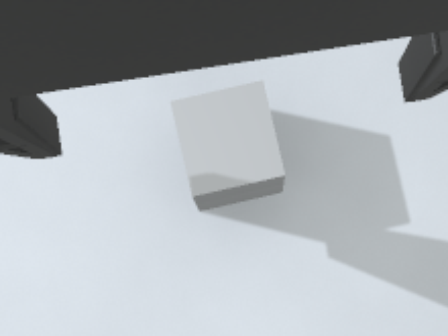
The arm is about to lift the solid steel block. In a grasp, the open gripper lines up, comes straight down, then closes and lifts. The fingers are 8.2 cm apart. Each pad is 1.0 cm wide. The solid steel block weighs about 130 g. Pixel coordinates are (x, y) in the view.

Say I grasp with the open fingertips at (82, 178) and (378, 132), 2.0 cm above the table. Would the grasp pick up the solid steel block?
Yes.
